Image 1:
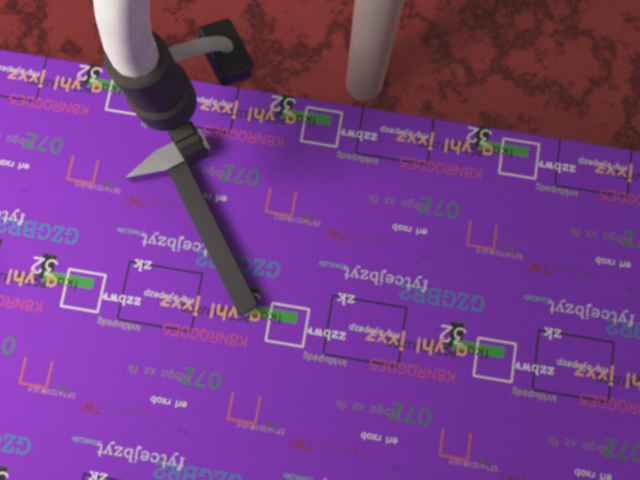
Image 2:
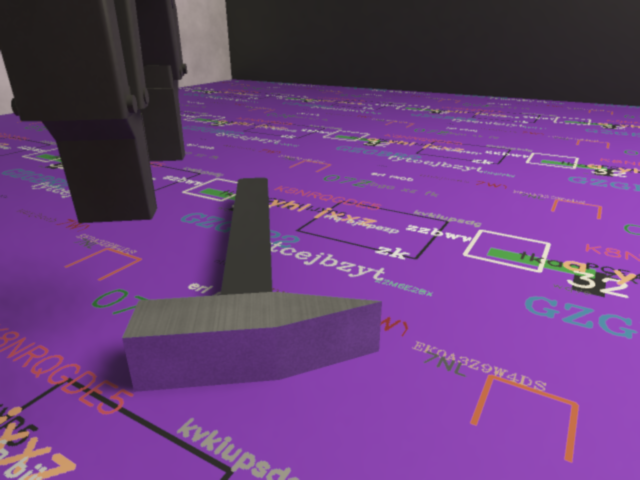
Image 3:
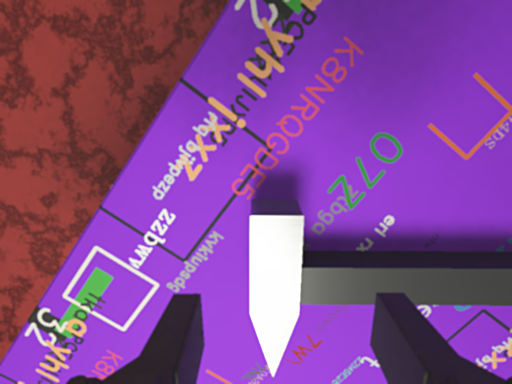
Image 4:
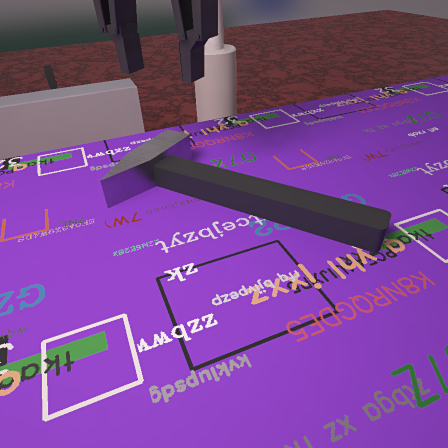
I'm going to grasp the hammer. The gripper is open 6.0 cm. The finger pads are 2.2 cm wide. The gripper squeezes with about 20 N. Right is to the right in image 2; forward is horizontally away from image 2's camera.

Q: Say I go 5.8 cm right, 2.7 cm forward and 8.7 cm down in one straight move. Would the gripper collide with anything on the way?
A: Yes.
